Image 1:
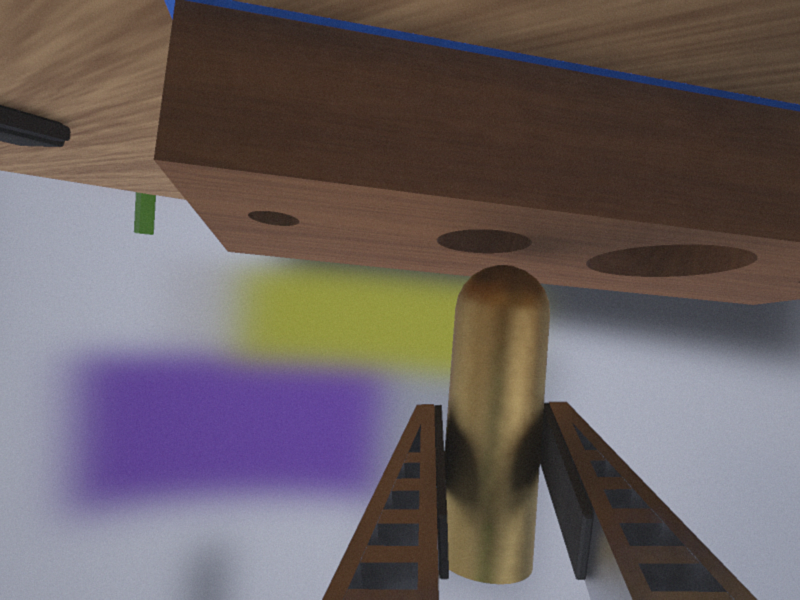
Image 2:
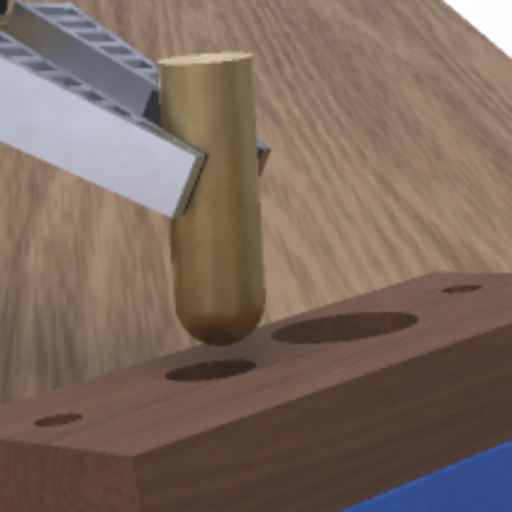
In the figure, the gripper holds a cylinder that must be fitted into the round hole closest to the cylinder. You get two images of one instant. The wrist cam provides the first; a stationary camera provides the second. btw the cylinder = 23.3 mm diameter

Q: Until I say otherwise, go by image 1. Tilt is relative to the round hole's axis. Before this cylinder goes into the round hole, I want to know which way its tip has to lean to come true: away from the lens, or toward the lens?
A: Away from the lens
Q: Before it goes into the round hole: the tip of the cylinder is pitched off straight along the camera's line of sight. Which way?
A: Toward the lens
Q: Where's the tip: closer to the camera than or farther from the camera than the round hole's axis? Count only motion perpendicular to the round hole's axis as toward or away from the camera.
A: farther
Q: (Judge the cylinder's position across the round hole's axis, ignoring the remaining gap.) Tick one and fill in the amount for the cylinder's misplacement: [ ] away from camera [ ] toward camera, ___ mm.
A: Away from camera, 1.6 mm
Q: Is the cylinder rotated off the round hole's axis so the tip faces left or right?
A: right
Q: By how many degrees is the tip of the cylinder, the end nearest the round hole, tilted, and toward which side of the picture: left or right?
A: 2° to the right
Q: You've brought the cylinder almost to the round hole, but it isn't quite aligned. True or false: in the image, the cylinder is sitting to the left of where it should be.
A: False
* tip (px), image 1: (505, 266)
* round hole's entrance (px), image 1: (483, 242)
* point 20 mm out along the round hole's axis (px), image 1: (479, 321)
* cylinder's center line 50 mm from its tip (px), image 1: (490, 466)
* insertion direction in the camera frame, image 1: [0.07, -0.99, 0.12]
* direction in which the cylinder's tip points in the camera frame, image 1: [0.08, -1.00, 0.04]
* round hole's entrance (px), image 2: (210, 370)
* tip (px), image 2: (222, 343)
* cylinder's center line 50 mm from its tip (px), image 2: (210, 149)
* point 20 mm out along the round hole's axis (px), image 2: (200, 293)
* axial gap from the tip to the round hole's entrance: 5.6 mm
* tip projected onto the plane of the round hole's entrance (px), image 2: (225, 365)
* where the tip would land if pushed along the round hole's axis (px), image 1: (505, 244)
